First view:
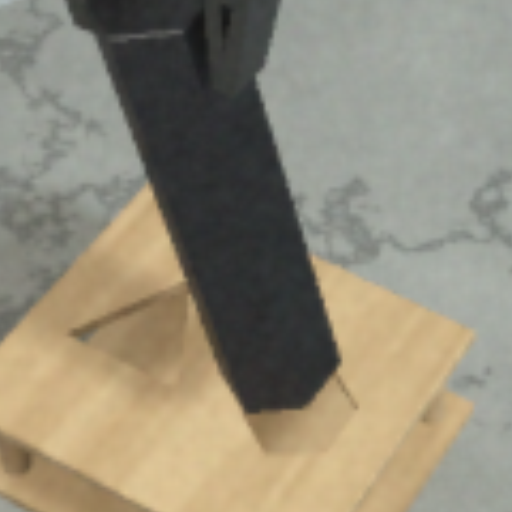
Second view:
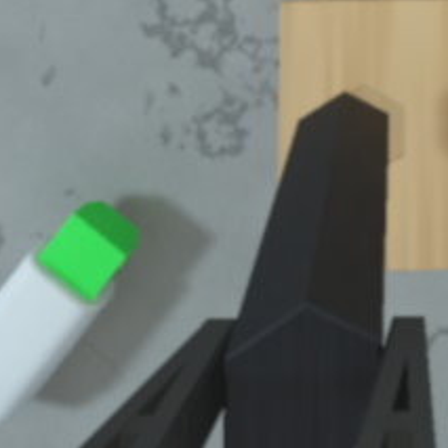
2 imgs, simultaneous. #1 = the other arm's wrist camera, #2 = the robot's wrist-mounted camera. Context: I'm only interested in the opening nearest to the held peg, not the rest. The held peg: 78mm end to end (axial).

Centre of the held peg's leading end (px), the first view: [281, 369]
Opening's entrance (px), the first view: [299, 408]
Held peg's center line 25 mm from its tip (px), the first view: [245, 263]
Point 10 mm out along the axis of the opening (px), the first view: [295, 374]
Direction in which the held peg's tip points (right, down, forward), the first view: [0.09, 0.76, 0.65]
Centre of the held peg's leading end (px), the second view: [343, 142]
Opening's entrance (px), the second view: [363, 131]
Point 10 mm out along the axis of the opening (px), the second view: [352, 150]
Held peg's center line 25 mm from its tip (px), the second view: [335, 197]
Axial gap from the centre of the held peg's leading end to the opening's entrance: 16.1 mm
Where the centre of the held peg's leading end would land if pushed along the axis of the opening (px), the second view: [362, 113]
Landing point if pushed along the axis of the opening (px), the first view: [287, 425]

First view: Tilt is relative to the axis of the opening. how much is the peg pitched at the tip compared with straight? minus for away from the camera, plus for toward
+6°

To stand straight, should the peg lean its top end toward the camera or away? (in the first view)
toward

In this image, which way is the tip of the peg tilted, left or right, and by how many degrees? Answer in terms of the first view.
Right, 8 degrees

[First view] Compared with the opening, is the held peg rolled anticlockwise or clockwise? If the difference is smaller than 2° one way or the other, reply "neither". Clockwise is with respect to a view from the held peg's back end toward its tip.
neither

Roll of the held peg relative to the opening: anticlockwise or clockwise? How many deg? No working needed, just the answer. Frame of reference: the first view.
0°

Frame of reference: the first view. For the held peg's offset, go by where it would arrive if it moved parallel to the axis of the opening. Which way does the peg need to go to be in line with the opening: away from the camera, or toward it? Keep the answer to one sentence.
It needs to go away from the camera.

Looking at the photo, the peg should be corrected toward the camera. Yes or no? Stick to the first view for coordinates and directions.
No

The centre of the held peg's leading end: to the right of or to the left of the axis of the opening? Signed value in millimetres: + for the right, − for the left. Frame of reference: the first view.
-2.1

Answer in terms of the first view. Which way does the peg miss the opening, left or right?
left
